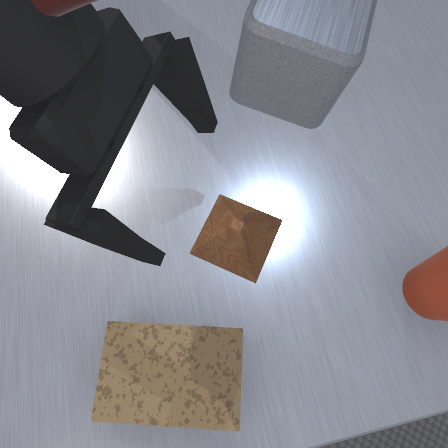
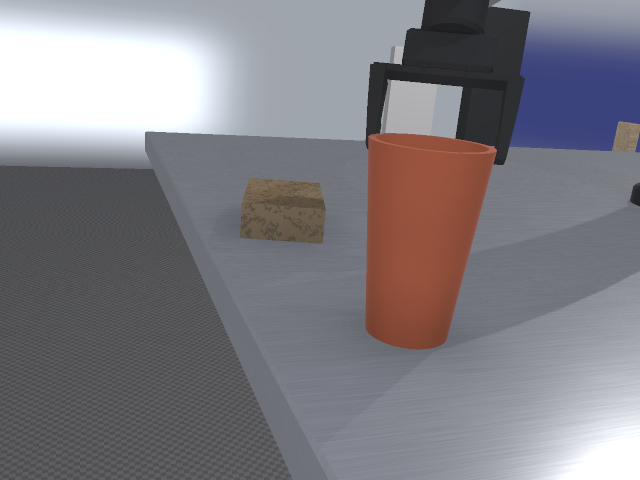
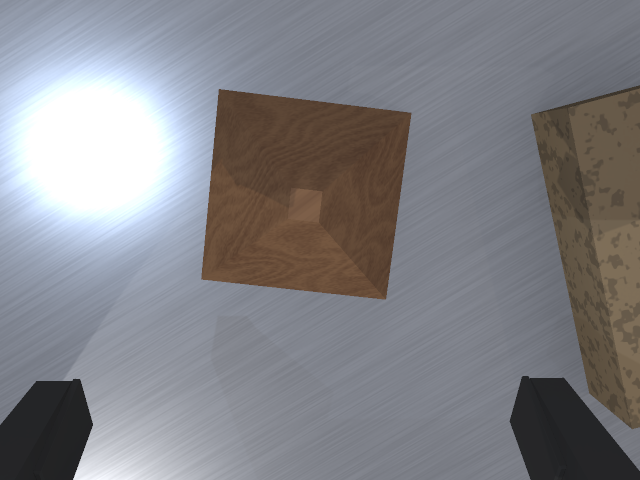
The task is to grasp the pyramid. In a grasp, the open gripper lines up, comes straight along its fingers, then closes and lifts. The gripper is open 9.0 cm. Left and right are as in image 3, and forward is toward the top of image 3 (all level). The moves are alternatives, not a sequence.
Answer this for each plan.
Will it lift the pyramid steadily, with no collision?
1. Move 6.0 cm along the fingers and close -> No
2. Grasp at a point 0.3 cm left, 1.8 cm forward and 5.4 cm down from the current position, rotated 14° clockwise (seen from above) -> No
